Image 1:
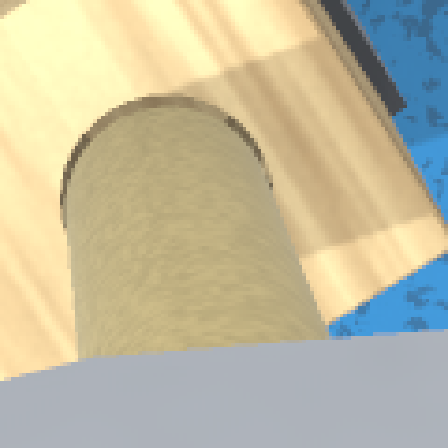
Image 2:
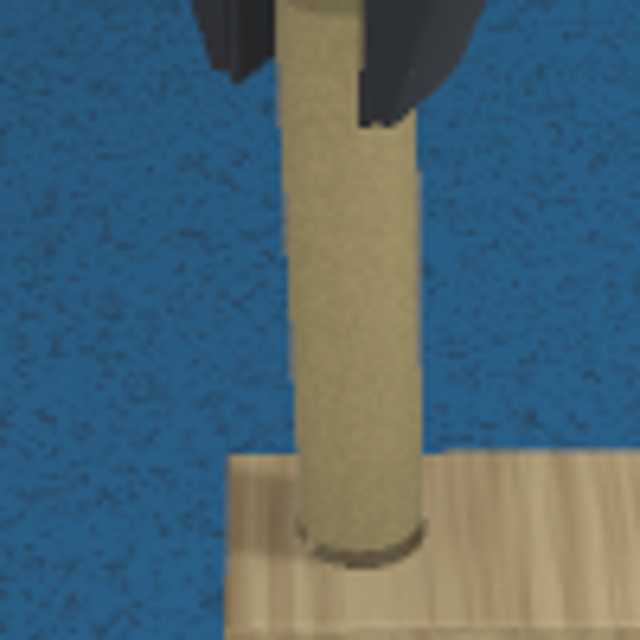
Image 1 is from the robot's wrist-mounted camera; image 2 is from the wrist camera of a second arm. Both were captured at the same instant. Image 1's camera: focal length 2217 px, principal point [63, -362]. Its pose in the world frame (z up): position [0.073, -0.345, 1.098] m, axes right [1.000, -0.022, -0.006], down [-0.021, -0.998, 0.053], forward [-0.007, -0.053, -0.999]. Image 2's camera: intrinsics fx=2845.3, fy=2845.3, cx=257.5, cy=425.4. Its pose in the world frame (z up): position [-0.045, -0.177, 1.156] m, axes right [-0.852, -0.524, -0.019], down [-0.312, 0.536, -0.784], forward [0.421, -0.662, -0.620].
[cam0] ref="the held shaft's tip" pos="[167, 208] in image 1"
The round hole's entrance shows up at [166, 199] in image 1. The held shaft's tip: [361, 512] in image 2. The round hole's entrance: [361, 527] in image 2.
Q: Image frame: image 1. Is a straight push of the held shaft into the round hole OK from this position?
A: Yes. It's lined up and straight, so slide it straight in.
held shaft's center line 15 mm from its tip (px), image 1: [185, 282]
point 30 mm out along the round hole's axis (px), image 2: [362, 314]
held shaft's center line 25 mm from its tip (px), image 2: [355, 333]
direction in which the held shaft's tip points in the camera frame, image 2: [0.05, 0.79, 0.61]
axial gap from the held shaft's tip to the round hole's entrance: 2.3 mm
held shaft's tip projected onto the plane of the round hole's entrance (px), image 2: [361, 527]
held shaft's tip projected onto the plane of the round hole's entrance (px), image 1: [166, 198]

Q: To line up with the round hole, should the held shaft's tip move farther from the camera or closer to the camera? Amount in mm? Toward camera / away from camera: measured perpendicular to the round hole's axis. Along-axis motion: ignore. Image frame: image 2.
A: 0.1 mm farther
